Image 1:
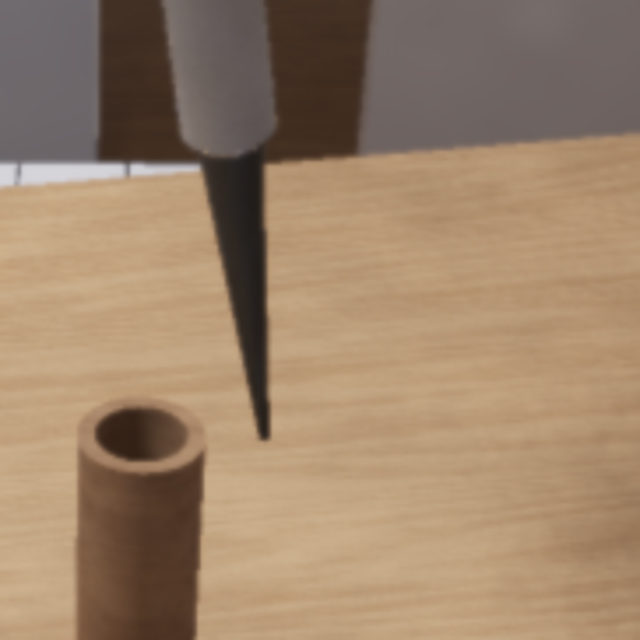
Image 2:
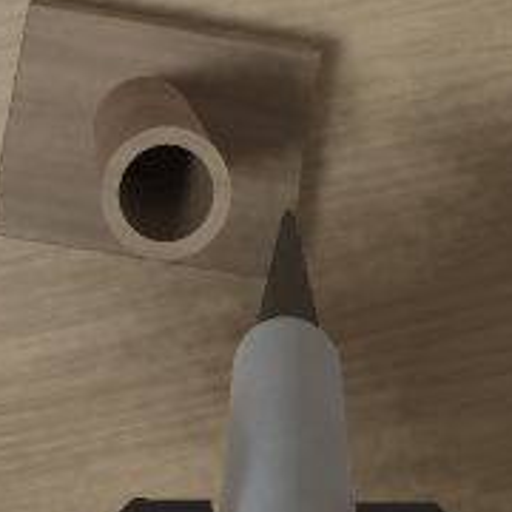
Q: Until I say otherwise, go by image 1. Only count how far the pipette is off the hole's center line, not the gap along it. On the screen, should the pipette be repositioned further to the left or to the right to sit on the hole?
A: It should be repositioned further to the left.
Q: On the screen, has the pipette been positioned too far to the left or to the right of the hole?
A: It has been positioned too far to the right.
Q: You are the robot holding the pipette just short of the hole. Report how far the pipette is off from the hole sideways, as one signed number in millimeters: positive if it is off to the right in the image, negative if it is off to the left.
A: +16 mm
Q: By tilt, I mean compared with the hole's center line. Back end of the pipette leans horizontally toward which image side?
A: Left
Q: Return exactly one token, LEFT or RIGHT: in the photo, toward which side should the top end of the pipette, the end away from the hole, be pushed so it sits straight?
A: RIGHT
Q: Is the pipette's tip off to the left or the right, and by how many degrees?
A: The right, 8.1°
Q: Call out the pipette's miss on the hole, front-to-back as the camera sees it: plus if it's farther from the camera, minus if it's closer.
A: -2 mm
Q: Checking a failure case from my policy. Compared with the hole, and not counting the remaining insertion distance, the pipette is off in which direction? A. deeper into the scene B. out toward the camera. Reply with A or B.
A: B
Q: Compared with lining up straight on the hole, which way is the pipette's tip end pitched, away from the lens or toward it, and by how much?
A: Away from the lens, 7.0°
